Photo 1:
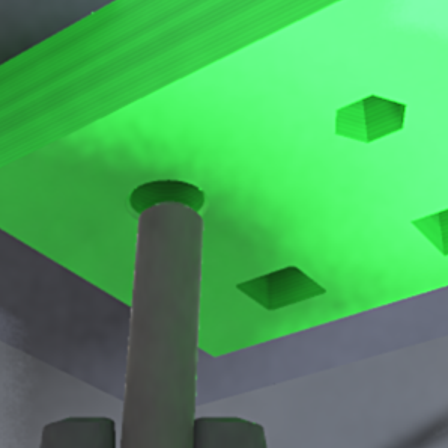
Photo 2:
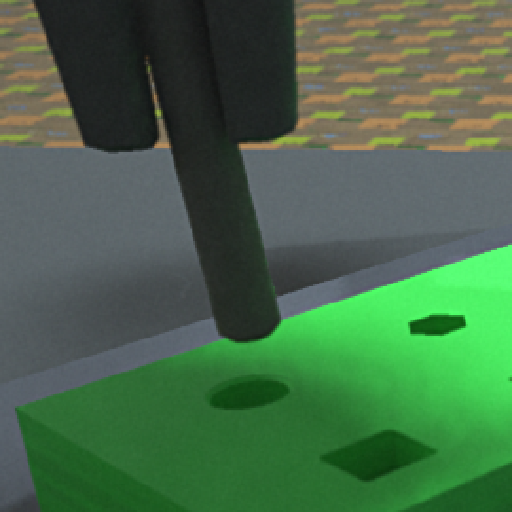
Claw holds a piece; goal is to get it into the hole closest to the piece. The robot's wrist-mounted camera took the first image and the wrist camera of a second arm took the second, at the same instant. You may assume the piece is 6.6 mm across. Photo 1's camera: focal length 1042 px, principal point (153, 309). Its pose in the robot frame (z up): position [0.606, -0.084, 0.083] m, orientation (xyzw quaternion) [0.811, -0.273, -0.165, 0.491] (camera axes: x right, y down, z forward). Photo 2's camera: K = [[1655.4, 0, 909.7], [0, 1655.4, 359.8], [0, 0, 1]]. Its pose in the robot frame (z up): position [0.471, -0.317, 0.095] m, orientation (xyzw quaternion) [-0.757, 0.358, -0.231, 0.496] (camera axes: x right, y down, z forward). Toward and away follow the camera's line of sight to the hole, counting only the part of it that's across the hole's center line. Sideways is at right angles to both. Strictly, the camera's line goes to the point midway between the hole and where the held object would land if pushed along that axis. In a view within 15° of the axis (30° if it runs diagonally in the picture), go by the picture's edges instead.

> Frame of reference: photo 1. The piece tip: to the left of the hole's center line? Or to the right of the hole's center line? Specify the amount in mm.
0 mm
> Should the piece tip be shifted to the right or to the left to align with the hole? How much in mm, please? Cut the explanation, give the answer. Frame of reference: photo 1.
0 mm
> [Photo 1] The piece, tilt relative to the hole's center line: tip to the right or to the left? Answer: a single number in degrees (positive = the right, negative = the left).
3.5
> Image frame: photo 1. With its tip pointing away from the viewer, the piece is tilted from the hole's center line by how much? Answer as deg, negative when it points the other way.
0.2
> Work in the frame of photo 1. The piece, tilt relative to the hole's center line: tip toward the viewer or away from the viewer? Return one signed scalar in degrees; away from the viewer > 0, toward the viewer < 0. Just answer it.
0.2
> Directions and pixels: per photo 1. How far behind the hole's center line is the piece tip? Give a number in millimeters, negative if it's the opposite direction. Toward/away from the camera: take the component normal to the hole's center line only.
-5
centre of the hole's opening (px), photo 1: (167, 204)
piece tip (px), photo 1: (171, 214)
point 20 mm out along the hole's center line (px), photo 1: (168, 374)
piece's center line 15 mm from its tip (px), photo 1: (163, 347)
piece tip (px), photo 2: (252, 334)
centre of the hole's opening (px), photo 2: (249, 391)
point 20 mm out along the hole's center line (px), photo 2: (217, 214)
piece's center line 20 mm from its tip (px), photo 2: (207, 158)
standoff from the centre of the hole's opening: 4 mm
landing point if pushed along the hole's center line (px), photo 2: (258, 372)
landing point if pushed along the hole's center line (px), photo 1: (171, 177)
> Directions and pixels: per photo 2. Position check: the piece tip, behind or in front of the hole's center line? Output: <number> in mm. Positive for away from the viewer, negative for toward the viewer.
5
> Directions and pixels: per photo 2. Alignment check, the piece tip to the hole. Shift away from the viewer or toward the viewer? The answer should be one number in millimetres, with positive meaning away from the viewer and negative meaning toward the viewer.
-5
